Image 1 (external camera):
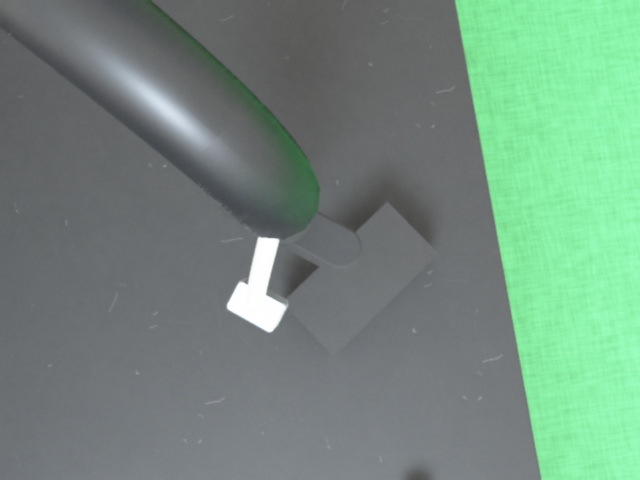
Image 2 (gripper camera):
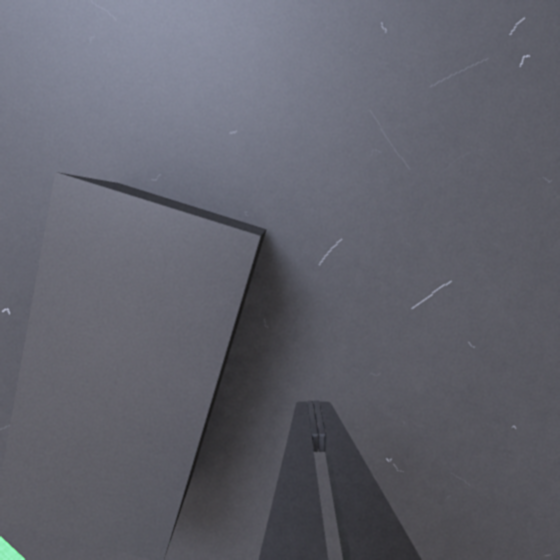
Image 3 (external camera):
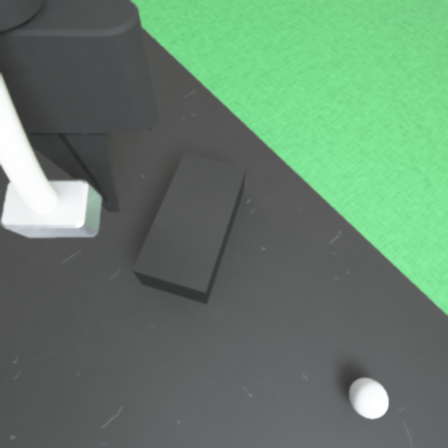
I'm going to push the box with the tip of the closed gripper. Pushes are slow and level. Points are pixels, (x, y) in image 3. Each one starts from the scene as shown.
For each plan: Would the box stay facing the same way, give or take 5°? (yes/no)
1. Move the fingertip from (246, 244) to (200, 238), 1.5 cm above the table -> no
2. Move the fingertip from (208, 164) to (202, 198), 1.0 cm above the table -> yes
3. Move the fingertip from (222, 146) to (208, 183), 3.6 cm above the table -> yes
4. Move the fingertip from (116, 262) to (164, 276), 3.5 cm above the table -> no
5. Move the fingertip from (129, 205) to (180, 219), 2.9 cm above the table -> yes
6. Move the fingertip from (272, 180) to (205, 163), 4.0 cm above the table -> no
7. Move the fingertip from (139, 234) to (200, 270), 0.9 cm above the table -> no
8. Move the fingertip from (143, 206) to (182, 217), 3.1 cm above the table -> yes
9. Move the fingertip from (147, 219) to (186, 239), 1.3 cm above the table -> no
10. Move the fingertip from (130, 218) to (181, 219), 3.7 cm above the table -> yes
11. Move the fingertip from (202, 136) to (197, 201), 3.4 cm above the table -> yes
